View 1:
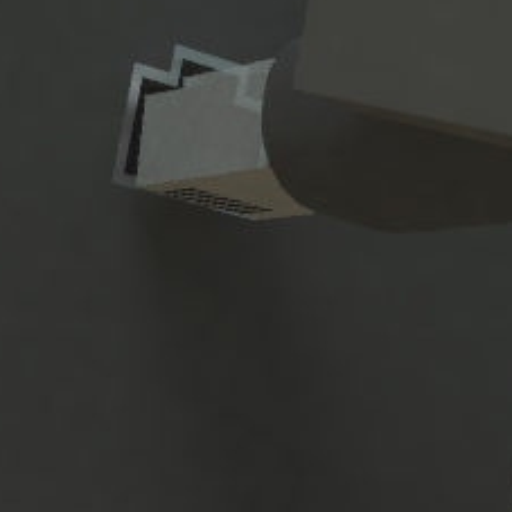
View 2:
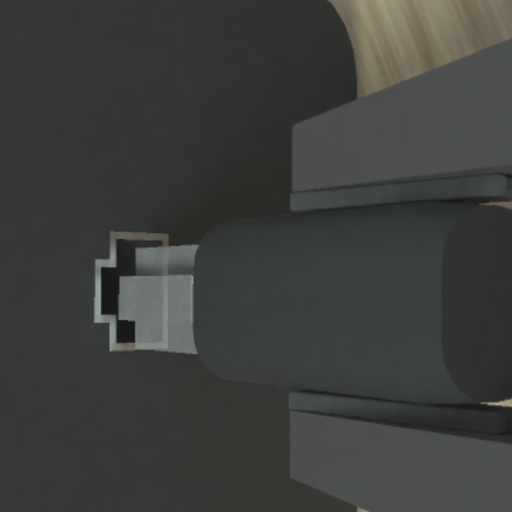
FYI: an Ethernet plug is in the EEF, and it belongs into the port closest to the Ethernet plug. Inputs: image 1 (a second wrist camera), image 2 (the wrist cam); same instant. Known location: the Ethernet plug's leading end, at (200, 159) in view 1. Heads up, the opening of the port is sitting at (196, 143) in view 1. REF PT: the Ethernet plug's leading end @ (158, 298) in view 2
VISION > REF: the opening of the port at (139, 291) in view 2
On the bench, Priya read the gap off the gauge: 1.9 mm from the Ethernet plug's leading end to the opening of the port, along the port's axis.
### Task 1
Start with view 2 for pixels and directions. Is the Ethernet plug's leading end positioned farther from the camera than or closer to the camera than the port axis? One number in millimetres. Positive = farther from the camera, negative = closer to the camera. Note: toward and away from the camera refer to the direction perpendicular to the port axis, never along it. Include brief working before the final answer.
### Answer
View 2: tip at (158, 298), port at (139, 291)
View 1: tip at (200, 159), port at (196, 143)
Let g be the gap along the axis, d the offset away from view 2's camera, and s the offset downward in view 2
s ≈ 0.9 mm
In view 2 it looks 2.2 mm out along the axis: 0.64 g + 0.77 d = 2.2
In view 1 it looks 1.2 mm across the axis (down is positive): 0.98 d - 0.19 s = 1.2
Solving: g = 1.8 mm, d = 1.4 mm
Answer: 1.4
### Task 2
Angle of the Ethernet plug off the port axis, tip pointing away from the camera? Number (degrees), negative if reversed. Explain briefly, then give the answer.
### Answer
If it were straight, the Ethernet plug would be seen about 41° from end-on
It's seen about 33° from end-on
Its back end leans 41 - 33 = 8° closer to the camera, so its tip points farther from the camera
Answer: 8
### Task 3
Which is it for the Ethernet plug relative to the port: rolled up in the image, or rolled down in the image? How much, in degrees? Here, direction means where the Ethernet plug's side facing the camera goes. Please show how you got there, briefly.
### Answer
Across its tip, its midline runs from (157, 348) to (158, 249)
Matched to the port, that would run from (158, 348) to (158, 249)
So it's rolled about 1° up in the image
Answer: Up, 1°
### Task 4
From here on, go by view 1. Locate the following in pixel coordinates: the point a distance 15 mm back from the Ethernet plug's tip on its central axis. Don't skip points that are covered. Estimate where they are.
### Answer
(350, 135)
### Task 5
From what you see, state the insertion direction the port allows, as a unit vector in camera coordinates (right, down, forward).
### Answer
[-0.54, 0.01, 0.84]
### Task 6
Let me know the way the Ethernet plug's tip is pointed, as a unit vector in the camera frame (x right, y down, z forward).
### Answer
[-0.56, 0.15, 0.81]
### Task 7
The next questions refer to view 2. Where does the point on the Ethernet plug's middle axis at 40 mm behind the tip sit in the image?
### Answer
(417, 302)
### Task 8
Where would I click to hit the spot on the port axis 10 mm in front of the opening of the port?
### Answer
(197, 291)
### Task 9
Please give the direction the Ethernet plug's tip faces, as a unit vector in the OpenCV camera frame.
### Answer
[-0.42, 0.02, 0.91]
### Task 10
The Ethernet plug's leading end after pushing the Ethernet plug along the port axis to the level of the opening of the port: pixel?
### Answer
(147, 298)
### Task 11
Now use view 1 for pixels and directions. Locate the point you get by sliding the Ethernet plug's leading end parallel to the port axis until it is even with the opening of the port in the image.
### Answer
(184, 158)
